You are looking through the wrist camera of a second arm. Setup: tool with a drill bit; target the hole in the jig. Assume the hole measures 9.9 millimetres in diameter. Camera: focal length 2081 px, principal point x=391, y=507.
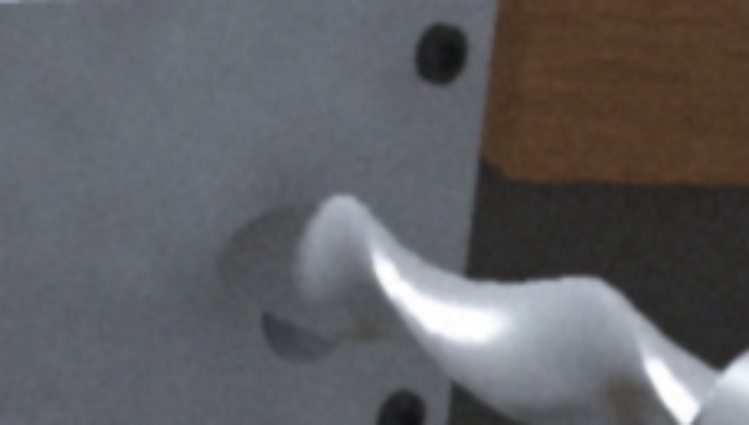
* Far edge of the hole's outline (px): x=359, y=316
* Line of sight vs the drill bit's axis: 38 deg
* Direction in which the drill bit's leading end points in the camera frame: [-0.62, -0.31, 0.72]
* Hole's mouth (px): x=315, y=297
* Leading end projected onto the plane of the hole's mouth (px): x=265, y=239
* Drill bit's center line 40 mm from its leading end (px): x=695, y=404
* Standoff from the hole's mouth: 0.5 mm
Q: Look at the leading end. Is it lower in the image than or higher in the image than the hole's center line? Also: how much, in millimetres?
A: Higher, 2.2 mm
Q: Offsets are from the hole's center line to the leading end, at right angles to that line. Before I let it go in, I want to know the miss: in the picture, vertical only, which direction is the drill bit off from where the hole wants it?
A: Up
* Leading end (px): x=269, y=241
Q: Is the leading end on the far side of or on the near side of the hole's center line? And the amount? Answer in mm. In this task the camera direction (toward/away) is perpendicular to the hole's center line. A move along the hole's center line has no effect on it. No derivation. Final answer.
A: Near side, 6.7 mm
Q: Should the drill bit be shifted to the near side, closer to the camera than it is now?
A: No
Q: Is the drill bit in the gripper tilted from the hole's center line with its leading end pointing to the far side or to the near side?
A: Far side
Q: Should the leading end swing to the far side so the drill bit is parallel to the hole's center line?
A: No
